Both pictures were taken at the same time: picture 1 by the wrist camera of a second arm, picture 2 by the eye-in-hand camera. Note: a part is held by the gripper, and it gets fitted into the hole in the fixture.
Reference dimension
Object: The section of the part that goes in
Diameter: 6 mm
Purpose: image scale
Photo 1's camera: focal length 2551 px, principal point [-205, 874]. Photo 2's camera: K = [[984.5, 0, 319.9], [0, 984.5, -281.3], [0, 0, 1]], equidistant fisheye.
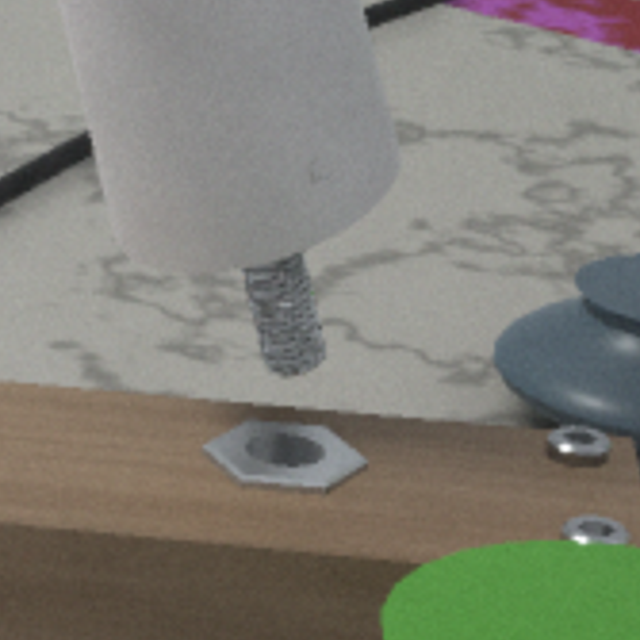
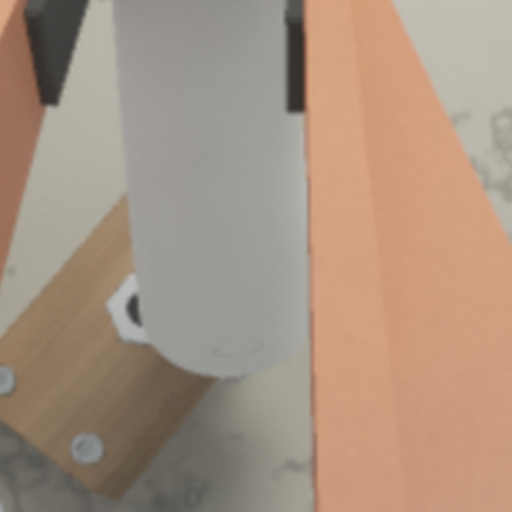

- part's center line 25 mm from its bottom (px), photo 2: [224, 280]
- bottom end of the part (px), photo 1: [296, 359]
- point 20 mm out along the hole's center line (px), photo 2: [125, 276]

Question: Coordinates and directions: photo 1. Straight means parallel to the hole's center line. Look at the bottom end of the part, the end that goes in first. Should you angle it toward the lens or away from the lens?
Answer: toward

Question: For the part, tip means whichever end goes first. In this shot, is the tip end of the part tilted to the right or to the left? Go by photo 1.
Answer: It's tilted to the right.

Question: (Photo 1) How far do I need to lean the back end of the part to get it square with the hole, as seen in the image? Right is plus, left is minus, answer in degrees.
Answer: 18°
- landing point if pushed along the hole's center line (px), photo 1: [294, 371]
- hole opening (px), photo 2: [146, 308]
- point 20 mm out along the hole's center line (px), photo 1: [315, 231]
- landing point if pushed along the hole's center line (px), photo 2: [234, 370]

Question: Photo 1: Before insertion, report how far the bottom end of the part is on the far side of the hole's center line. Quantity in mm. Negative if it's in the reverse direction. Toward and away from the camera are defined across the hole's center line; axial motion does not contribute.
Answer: 18

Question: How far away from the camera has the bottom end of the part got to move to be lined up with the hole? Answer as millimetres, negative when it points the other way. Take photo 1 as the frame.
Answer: -18
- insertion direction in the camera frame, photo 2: [0.01, 0.75, 0.66]
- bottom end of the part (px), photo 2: [233, 369]
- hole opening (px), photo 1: [285, 449]
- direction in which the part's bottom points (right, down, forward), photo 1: [0.33, 0.70, 0.63]
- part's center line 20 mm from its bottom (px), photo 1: [250, 174]
